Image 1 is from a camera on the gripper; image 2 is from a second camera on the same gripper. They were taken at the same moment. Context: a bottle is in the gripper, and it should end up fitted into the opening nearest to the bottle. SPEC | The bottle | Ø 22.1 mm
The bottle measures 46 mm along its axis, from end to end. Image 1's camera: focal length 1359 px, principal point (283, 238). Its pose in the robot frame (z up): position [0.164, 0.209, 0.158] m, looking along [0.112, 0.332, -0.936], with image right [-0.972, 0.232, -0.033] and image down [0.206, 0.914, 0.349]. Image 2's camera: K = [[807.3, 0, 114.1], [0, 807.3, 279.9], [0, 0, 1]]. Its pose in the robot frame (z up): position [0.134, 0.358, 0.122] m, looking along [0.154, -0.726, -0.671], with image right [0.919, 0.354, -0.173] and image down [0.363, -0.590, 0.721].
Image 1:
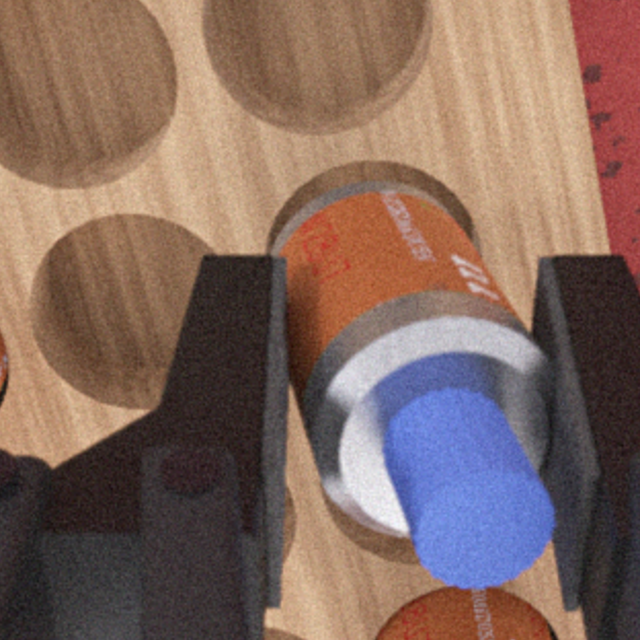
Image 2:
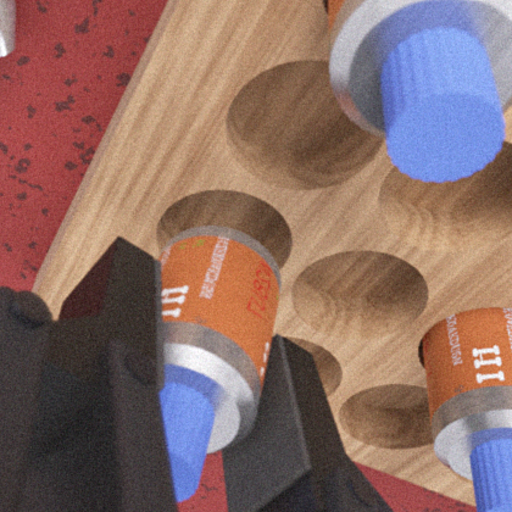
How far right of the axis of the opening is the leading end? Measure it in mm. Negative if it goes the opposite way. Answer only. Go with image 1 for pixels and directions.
-1.0
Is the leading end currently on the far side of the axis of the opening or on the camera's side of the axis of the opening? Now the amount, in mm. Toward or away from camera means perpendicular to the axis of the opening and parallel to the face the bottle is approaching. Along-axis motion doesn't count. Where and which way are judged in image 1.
Camera's side, 1.8 mm
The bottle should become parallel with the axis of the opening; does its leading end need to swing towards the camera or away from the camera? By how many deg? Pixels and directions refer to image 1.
Away, 5 degrees
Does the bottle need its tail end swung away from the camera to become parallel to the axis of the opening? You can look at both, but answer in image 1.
No
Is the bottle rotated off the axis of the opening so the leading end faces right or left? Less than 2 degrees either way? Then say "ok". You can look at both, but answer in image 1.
Left
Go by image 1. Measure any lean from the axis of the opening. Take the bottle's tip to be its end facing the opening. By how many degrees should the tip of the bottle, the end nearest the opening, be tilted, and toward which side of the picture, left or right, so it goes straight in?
10° to the right
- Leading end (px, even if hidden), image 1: (363, 269)
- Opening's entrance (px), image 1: (372, 264)
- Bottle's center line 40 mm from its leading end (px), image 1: (463, 482)
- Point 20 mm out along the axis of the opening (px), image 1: (378, 339)
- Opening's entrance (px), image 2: (223, 241)
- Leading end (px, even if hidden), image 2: (219, 272)
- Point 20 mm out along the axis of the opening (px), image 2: (213, 326)
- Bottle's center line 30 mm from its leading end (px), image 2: (183, 389)
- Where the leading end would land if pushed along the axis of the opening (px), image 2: (222, 249)
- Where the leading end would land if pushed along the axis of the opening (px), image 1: (362, 250)
